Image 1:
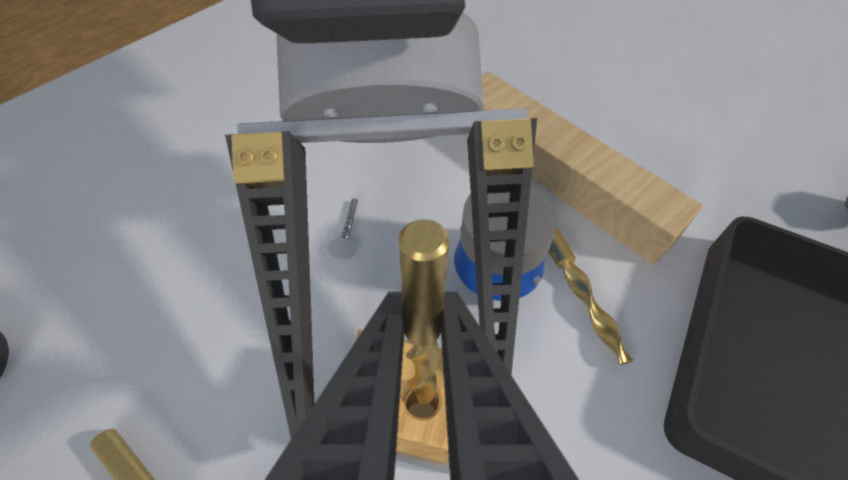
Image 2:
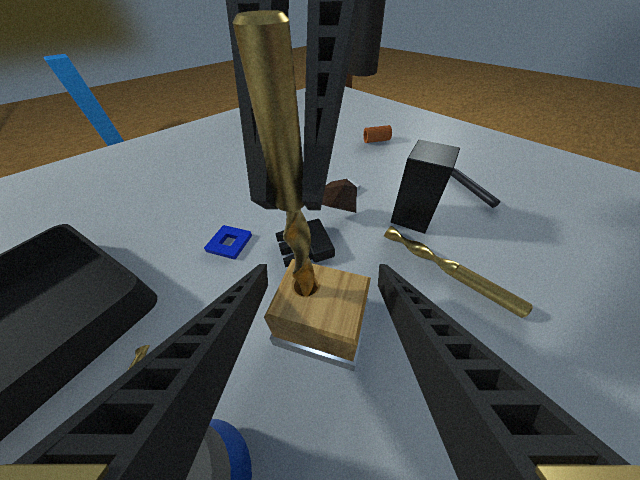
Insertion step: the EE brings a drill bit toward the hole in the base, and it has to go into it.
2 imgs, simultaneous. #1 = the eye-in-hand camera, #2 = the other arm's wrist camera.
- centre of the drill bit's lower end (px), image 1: [421, 393]
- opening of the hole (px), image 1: [421, 399]
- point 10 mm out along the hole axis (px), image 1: [421, 391]
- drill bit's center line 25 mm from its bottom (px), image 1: [422, 367]
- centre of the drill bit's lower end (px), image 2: [305, 287]
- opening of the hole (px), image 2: [305, 284]
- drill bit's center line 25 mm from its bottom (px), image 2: [300, 256]
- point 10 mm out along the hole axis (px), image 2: [304, 272]
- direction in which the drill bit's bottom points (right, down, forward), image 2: [0.02, 0.66, 0.75]
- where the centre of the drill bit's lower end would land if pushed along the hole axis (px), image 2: [305, 288]
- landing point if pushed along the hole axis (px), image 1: [421, 393]
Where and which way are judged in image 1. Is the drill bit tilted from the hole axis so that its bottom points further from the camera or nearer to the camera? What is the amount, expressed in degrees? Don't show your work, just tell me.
1 degree nearer
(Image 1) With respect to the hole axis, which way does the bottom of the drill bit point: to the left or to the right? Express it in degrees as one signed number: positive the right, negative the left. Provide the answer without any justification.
0
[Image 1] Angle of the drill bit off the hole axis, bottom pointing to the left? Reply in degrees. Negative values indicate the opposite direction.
0
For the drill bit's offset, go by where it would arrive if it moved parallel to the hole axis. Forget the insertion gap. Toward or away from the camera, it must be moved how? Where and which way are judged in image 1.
Toward the camera
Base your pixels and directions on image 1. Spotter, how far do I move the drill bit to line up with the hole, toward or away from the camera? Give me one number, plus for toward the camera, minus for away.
+2.2 mm
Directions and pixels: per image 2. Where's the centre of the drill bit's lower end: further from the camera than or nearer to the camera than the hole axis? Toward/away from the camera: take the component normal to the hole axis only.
nearer
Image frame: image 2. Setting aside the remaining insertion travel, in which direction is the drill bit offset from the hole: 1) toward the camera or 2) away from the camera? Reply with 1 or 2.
1
